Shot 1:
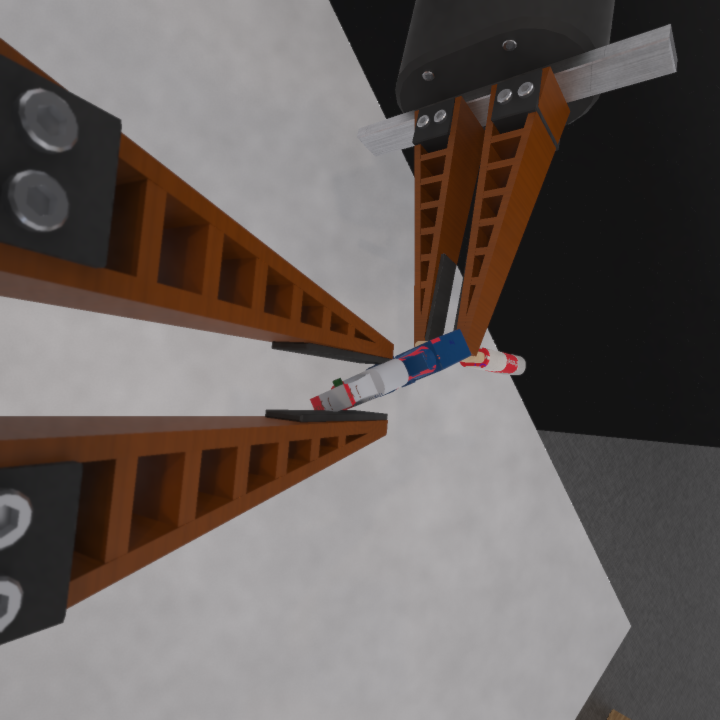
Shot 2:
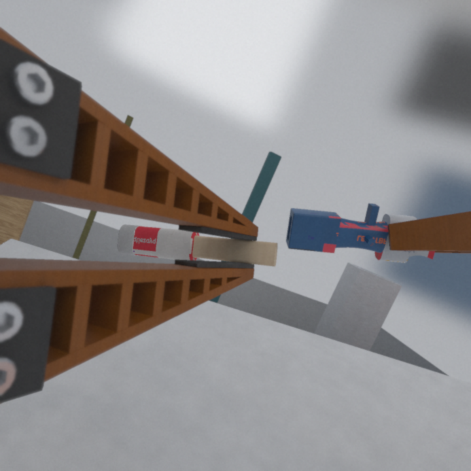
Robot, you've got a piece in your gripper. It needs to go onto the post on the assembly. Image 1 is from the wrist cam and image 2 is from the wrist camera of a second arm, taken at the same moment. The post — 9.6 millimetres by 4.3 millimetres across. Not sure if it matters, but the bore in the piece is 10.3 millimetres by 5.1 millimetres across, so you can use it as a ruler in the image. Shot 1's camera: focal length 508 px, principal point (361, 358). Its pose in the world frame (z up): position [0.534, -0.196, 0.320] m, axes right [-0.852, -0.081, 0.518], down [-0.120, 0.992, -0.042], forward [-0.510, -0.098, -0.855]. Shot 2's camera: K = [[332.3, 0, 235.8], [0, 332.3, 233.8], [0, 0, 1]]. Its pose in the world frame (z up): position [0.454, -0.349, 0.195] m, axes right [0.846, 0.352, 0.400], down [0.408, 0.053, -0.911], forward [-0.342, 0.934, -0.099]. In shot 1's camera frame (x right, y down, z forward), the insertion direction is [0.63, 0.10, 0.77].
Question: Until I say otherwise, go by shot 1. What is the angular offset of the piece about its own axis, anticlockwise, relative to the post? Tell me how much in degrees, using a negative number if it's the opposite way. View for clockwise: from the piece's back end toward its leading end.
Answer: 21

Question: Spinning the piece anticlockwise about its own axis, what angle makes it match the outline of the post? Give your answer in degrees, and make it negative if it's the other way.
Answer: -21

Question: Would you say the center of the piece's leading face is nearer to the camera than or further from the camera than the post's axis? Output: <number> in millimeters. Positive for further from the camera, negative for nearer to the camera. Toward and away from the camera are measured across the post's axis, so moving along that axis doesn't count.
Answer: -11.2

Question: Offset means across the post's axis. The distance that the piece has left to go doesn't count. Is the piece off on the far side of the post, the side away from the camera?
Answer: No

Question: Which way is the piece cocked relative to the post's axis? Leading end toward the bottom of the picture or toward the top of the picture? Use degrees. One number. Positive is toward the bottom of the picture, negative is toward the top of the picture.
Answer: -19

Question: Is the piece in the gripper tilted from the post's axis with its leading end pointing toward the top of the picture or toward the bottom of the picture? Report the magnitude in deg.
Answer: Up, 19°

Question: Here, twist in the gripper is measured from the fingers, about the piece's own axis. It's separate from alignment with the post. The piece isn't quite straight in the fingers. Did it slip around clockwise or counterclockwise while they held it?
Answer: It slipped around counterclockwise, 21 degrees.

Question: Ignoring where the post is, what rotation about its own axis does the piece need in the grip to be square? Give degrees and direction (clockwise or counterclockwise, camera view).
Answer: 21° clockwise
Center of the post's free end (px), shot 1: (426, 347)
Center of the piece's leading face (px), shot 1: (448, 349)
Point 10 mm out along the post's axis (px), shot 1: (410, 343)
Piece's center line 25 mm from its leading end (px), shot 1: (405, 368)
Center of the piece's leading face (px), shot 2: (289, 228)
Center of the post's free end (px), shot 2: (275, 254)
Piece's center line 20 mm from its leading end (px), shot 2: (339, 232)
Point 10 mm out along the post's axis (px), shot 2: (301, 257)
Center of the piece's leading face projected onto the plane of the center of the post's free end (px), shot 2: (279, 227)
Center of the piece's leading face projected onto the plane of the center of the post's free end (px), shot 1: (454, 350)

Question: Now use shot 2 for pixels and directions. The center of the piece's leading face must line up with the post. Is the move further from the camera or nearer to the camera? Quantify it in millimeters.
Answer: Nearer, 1.5 mm

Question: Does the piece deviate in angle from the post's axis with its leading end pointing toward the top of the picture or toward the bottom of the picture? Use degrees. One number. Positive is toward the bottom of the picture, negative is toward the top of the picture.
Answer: -1
